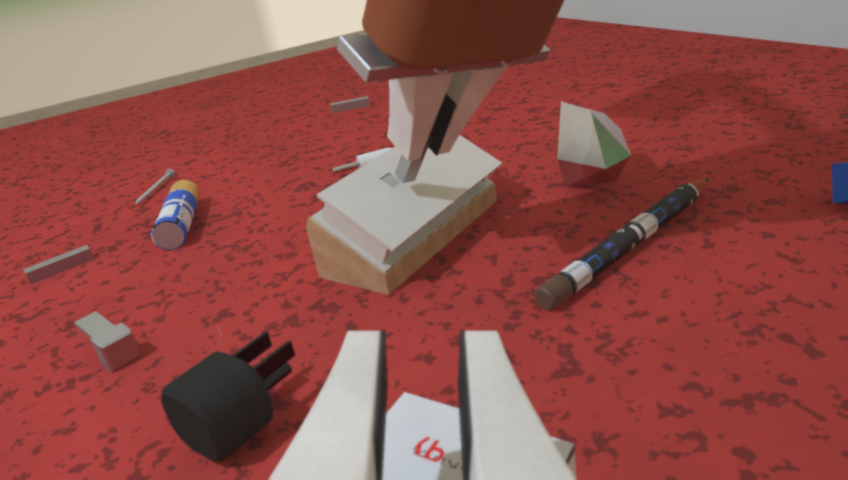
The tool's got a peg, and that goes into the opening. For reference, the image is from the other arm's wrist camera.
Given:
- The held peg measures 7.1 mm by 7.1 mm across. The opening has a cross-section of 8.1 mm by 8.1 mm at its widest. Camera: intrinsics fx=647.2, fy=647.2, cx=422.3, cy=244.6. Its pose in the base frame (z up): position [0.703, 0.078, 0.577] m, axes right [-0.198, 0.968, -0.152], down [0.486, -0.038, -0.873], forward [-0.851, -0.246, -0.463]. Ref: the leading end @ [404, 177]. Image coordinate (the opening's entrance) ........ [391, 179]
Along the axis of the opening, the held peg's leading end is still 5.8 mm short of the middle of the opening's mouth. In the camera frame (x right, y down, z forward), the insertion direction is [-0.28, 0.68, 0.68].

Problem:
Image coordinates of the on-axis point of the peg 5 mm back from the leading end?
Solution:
[407, 169]

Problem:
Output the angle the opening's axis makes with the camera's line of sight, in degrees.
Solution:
52°

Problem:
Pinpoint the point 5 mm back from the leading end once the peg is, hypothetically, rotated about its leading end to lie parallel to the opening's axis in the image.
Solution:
[407, 169]

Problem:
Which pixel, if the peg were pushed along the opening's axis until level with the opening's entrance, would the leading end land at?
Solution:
[401, 186]

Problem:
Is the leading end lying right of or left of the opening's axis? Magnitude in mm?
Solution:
right, 5.6 mm

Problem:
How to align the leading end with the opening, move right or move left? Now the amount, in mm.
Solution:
left, 5.6 mm

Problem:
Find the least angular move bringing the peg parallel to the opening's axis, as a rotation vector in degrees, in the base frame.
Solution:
[2, 1, -1]

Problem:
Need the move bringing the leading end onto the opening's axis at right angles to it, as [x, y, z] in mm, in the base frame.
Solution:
[-1.9, -4.9, 3.0]

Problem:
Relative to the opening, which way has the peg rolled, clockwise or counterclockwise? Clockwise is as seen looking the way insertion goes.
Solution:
clockwise

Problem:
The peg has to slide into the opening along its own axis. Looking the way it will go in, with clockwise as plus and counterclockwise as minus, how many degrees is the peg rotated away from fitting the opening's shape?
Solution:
+20°

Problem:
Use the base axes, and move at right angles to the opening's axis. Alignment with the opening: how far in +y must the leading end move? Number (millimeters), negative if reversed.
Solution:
-4.9

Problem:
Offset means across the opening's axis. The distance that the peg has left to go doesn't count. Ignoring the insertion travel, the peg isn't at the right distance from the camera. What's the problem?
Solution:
It's too close to the camera.

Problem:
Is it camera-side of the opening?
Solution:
Yes.

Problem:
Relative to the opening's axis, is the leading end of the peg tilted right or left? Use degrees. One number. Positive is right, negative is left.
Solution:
-2

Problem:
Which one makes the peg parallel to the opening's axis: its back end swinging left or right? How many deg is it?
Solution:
left, 2°
